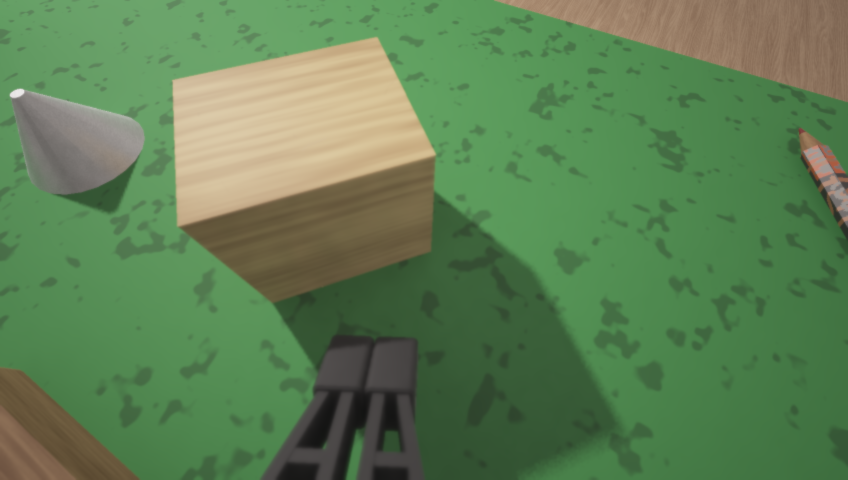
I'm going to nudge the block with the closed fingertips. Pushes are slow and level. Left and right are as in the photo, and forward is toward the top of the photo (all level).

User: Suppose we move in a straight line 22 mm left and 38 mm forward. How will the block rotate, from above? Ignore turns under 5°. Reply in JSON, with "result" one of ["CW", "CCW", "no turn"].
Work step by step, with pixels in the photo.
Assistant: The push goes from (375, 355) to (311, 224).
In the photo, it goes mostly up.
The center of mass is at (321, 178). Projected to the push's height, it's at (324, 185).
The push's line passes left of the center of mass.
Pushing up, left of the center of mass, turns it clockwise.
Answer: {"result": "CW"}

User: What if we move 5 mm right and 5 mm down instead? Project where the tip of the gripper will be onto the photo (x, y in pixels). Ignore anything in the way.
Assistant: (396, 358)
